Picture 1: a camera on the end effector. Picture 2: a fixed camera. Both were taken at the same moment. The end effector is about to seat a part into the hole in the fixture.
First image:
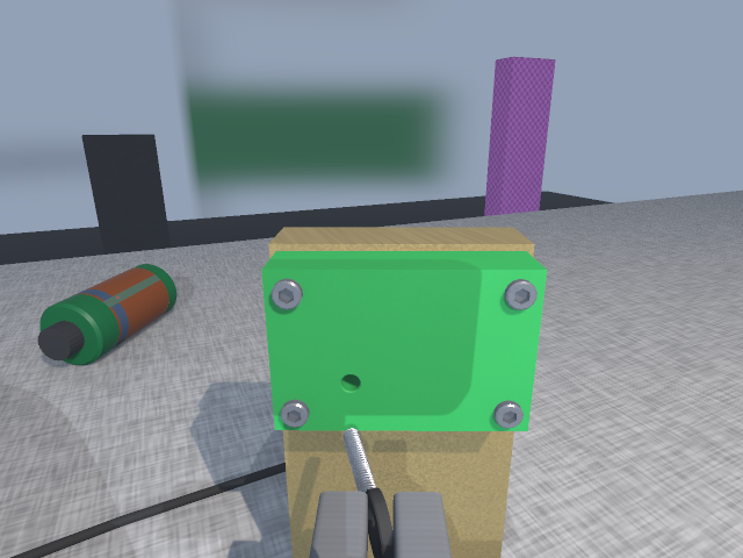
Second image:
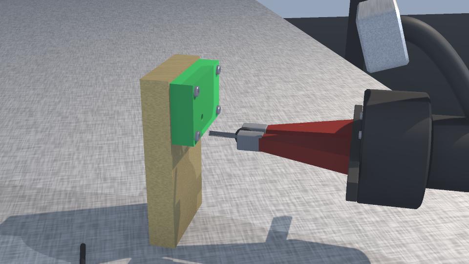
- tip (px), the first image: (350, 434)
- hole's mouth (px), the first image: (350, 383)
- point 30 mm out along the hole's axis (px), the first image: (339, 474)
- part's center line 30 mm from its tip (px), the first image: (386, 552)
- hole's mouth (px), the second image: (202, 117)
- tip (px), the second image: (208, 132)
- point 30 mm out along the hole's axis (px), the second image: (245, 121)
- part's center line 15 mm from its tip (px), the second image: (230, 135)
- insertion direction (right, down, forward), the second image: [-0.97, -0.10, 0.22]
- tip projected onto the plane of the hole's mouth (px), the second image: (202, 132)
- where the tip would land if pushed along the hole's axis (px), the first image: (351, 422)

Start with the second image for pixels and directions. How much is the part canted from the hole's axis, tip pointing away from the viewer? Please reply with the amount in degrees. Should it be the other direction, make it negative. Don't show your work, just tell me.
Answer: -17.3

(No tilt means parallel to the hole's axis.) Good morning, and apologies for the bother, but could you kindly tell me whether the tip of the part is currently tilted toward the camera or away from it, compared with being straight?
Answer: Toward

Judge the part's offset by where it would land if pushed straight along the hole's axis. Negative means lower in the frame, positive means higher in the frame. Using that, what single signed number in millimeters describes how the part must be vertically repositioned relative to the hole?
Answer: +9.9 mm

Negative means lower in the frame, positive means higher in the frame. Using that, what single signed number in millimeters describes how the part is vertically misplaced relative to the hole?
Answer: -9.9 mm

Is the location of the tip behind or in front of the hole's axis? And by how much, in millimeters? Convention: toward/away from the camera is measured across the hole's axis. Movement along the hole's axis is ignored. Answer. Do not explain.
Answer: behind, 4.3 mm

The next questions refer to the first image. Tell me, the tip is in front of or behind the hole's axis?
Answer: behind

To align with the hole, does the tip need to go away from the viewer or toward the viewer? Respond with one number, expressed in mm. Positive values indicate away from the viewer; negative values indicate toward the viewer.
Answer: -10.7

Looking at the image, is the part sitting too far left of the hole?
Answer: No

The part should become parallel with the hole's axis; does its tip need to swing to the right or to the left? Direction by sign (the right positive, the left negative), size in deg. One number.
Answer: 16.5

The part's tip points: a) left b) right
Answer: a
